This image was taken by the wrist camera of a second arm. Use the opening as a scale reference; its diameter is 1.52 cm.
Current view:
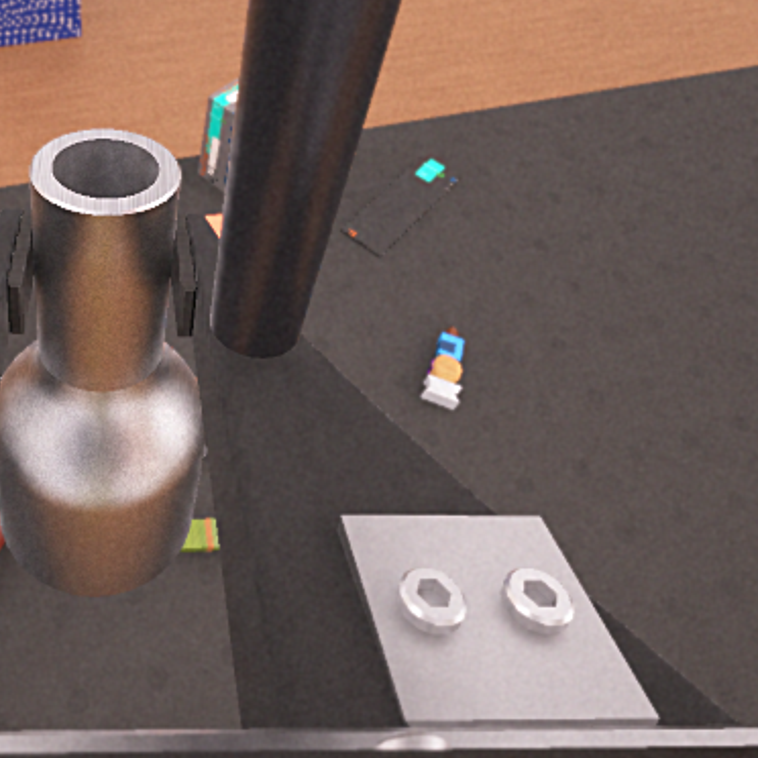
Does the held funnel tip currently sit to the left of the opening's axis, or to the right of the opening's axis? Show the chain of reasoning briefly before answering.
Leading end at x=254, y=324, opening at x=105, y=167
Gap along the axis ≈ 0.2 mm
Pushed straight in, it lands at x=254, y=325
Its miss has a component of 161.3 px to the right
Scale that way ≈ 7.96 px/mm
Offset = 161.3 / 7.96 = 20.3 mm
=> Right
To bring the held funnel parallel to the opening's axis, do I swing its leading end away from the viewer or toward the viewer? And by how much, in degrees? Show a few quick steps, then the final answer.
If it were straight, the held funnel would be seen about 46° from end-on
It's seen about 46° from end-on
Its back end leans 46 - 46 = 0°
=> 0 degrees
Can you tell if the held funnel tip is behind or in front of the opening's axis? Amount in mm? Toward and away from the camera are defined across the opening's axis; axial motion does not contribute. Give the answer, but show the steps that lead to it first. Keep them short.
Leading end at x=254, y=324, opening at x=105, y=167
Gap along the axis ≈ 0.2 mm
Pushed straight in, it lands at x=254, y=325
Its miss has a component of 140.7 px toward the viewer
Scale that way ≈ 4.96 px/mm
Offset = 140.7 / 4.96 = 28.4 mm
=> 28.4 mm in front
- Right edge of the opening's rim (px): x=159, y=172
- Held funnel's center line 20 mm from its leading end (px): x=286, y=173
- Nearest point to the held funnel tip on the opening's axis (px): x=105, y=166
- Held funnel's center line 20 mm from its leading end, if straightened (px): x=286, y=173
